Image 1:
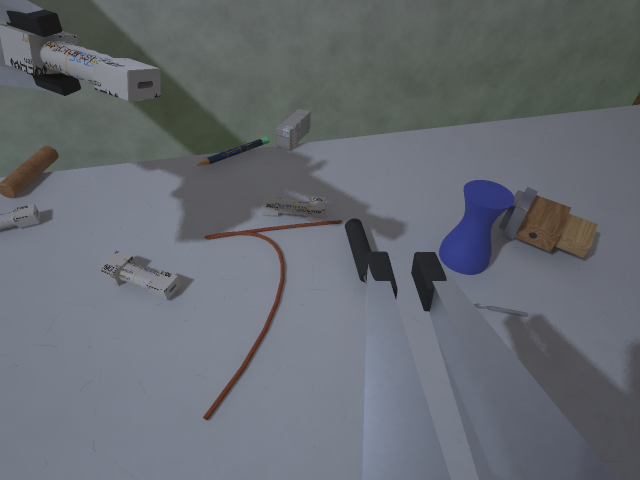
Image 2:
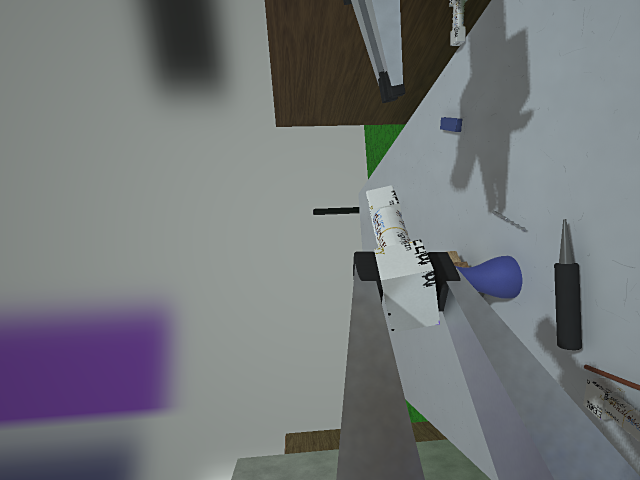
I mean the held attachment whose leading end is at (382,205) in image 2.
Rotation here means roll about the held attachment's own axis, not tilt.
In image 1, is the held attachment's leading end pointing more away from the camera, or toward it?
toward

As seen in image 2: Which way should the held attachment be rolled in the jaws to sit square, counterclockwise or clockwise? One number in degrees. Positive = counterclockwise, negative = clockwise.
-14

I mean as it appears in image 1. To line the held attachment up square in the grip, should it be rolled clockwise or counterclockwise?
counterclockwise

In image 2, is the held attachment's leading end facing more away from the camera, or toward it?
away
